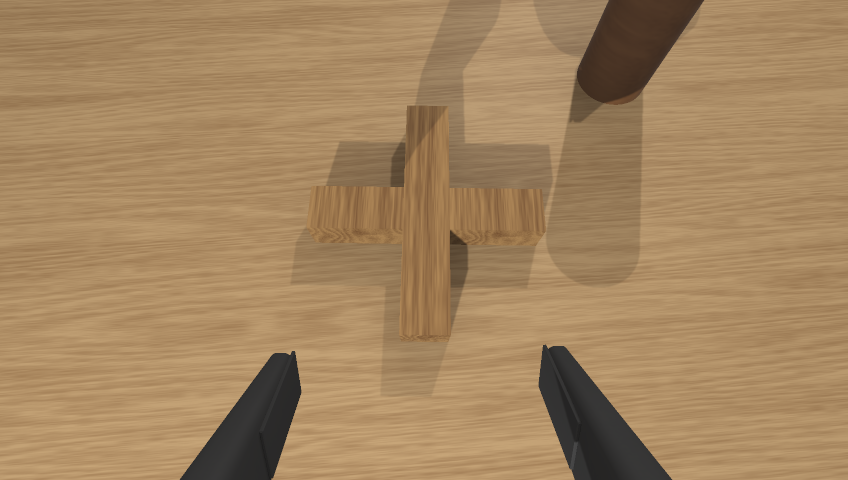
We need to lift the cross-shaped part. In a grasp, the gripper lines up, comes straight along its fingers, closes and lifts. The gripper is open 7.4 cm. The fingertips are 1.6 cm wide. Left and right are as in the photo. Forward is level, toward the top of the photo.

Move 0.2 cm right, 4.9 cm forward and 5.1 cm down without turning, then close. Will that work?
No

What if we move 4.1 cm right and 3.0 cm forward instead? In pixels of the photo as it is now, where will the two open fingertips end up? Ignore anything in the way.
(433, 278) and (654, 273)

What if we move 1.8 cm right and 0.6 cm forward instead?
(358, 351) and (595, 345)

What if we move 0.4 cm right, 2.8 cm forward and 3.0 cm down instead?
(336, 305) and (524, 300)

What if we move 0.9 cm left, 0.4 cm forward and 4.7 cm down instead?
(306, 372) and (487, 367)
